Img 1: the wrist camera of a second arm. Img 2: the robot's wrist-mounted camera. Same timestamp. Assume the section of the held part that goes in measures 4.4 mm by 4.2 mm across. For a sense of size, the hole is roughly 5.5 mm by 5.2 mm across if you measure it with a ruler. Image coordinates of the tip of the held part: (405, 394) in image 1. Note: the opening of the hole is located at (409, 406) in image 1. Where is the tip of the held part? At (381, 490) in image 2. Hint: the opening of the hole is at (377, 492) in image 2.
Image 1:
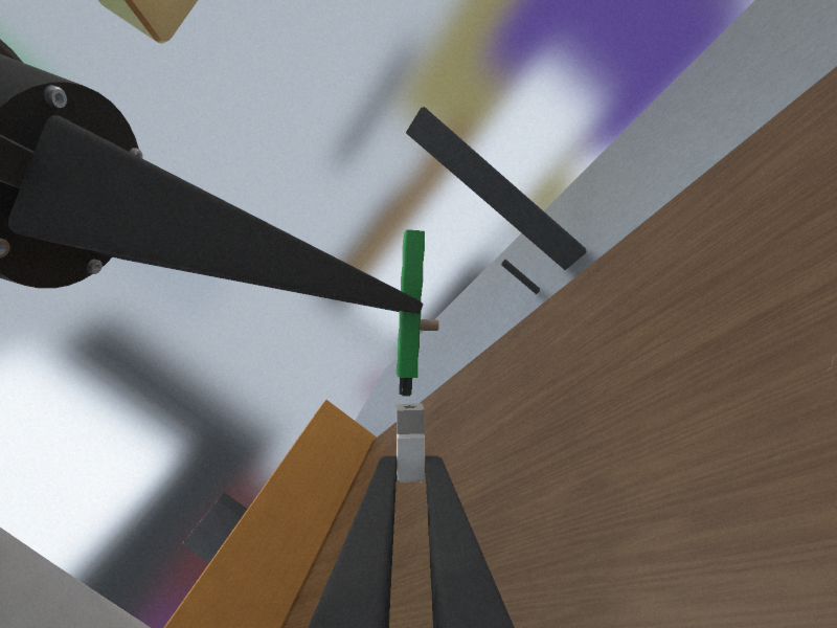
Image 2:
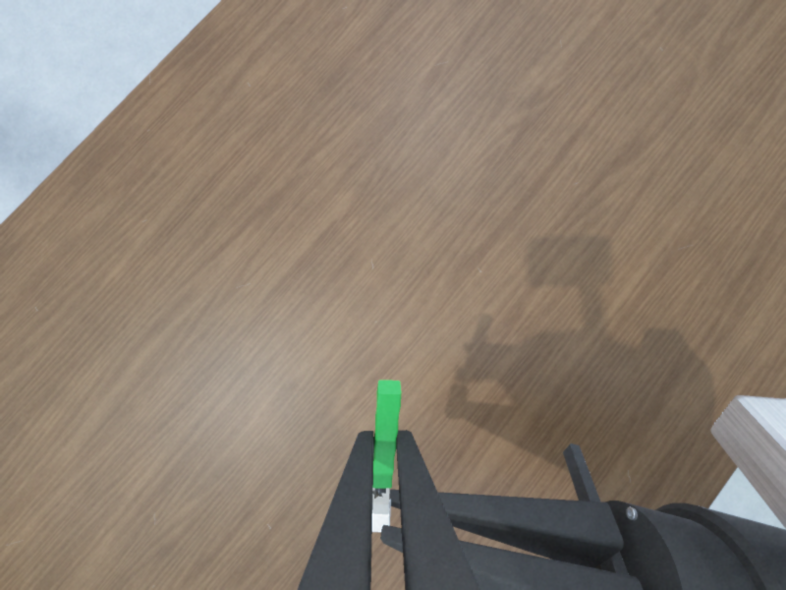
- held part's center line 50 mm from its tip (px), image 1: (413, 244)
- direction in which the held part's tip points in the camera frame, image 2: [-0.05, 0.87, 0.49]
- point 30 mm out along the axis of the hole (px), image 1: (408, 318)
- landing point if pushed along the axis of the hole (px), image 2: (381, 496)
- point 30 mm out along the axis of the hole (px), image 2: (374, 446)

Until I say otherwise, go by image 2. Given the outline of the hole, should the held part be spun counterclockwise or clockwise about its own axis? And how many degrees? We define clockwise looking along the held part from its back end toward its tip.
clockwise, 5°

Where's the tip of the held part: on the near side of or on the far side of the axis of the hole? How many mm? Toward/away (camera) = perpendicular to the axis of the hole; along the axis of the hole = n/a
near side, 2 mm

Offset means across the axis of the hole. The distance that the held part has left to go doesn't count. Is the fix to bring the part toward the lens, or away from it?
Away from the lens, 2 mm.
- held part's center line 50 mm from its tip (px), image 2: (388, 396)

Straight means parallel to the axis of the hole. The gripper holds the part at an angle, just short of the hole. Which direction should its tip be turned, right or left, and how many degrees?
Right, 5 degrees

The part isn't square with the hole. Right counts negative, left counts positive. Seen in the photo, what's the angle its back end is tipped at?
-5°
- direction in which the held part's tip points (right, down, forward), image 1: [-0.05, 1.00, 0.06]
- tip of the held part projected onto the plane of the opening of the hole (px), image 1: (405, 408)

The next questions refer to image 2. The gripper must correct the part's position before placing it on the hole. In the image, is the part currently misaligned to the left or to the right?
To the right

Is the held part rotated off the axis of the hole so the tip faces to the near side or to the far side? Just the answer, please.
near side

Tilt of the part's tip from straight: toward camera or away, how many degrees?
Toward, 3°

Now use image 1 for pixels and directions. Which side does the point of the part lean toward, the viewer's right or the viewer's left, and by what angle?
The viewer's left, 4°

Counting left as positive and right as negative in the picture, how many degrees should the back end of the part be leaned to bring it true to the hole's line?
4°

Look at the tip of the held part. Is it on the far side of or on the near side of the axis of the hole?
near side

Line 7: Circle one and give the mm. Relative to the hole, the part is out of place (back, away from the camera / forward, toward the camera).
Forward, toward the camera, 2 mm
